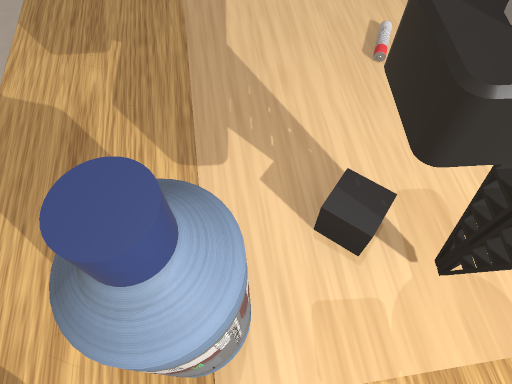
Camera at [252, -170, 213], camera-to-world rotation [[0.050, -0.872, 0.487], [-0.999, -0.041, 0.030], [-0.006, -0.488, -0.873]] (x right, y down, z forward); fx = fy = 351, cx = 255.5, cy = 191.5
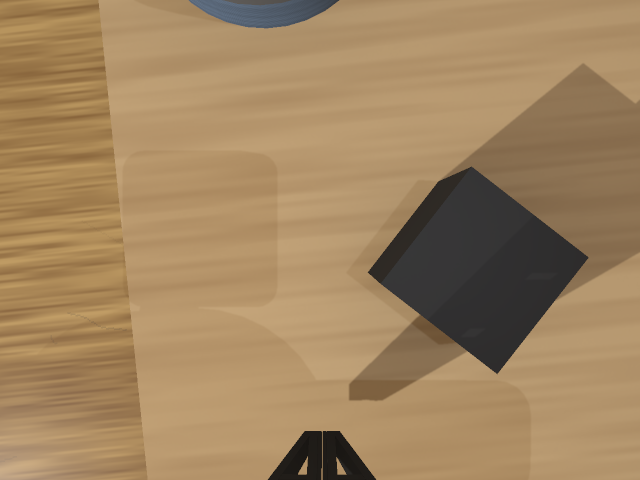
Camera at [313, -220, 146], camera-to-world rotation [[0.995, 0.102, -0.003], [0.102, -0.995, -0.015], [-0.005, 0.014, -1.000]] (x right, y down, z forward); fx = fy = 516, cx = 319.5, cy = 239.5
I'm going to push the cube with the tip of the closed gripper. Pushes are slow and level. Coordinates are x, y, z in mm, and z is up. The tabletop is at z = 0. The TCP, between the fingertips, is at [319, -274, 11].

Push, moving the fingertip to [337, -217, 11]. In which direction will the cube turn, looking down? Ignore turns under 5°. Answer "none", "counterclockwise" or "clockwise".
clockwise

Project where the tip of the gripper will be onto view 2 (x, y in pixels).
[413, 232]

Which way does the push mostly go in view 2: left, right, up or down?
up

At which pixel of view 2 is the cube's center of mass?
[464, 265]

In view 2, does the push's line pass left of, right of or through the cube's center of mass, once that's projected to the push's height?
Left of it
